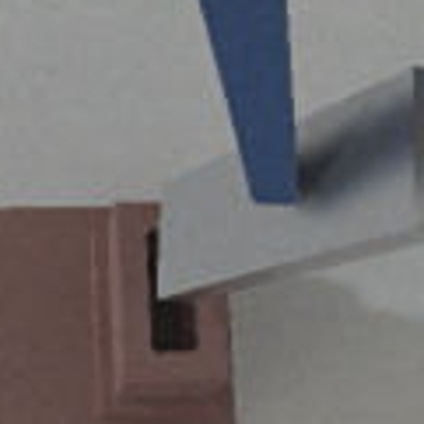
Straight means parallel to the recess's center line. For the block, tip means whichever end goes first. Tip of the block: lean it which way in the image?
Right
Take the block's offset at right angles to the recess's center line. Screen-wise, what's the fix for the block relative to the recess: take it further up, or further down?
Take it further down on the screen.
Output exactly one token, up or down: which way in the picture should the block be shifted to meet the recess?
down
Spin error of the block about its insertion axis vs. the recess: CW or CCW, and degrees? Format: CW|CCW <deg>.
CW 5
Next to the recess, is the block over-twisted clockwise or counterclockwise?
clockwise
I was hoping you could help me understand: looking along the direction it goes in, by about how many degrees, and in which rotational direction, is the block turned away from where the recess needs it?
5° clockwise
